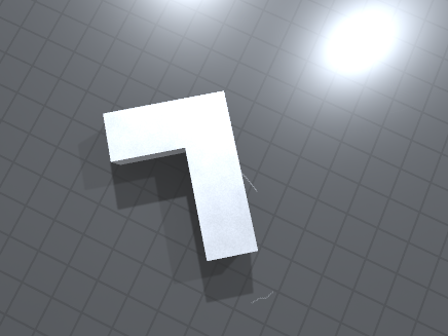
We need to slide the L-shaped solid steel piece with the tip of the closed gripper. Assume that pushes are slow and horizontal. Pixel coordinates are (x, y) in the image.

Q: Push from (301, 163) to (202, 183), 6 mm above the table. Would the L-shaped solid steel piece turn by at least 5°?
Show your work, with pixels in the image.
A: In the image, it goes mostly left.
The center of mass is at (192, 161).
The push's line passes below the center of mass.
Pushing left, below the center of mass, turns it clockwise.
Answer: Yes.
